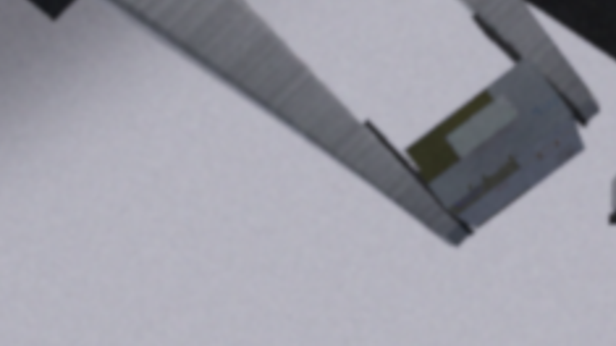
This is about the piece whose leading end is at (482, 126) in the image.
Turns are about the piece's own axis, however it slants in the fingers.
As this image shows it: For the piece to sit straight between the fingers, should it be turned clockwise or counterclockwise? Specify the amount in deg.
Counterclockwise, 7°
